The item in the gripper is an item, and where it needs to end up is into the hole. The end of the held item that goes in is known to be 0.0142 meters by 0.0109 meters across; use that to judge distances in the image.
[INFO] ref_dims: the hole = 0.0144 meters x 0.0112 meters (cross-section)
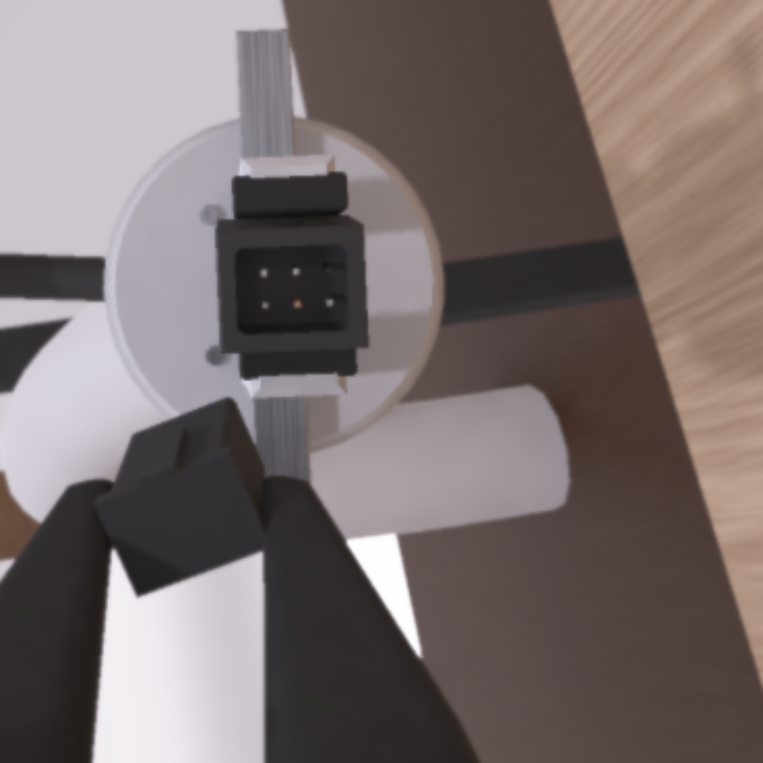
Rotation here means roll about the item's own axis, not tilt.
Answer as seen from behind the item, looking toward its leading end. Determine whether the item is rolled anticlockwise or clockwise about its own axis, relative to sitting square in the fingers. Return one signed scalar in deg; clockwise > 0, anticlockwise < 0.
-20
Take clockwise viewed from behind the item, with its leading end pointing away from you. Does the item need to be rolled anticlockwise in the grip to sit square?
no
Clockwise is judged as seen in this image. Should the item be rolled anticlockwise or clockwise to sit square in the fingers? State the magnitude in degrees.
20 degrees clockwise
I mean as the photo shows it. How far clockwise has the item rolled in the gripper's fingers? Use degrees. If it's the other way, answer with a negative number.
-20
